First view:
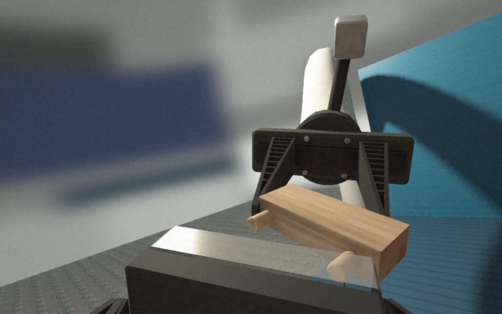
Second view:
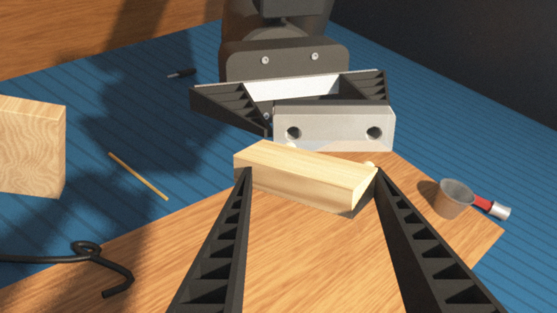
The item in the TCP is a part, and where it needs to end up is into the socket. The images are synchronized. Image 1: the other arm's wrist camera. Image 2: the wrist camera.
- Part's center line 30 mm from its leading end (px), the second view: (296, 180)
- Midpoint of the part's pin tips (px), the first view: (287, 246)
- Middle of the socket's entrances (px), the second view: (333, 133)
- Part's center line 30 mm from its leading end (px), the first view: (332, 218)

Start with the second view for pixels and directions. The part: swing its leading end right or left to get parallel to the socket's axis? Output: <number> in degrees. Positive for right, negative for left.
-30

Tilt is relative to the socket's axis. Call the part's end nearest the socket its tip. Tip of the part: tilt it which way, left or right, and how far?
30° to the left
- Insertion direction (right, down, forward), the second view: [0.00, -0.45, 0.89]

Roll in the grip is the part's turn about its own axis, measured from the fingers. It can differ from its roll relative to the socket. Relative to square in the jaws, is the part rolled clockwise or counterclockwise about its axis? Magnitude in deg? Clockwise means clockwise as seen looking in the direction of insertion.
Clockwise, 1 degree
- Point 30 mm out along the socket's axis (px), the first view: (280, 225)

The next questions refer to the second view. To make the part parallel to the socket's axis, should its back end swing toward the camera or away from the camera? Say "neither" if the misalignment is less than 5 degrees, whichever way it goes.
Away

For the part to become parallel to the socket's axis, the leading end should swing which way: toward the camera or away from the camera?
Toward
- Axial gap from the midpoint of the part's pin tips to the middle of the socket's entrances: 20.3 mm
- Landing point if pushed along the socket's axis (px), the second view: (324, 139)

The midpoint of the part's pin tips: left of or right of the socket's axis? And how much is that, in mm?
Left, 5.0 mm

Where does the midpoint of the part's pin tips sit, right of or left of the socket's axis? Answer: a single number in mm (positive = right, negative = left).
-5.0
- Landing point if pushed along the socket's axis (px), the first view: (276, 281)

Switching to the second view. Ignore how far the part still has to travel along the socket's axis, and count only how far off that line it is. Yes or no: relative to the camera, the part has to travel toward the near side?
Yes
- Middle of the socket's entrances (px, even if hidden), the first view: (262, 269)
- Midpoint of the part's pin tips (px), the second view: (328, 157)
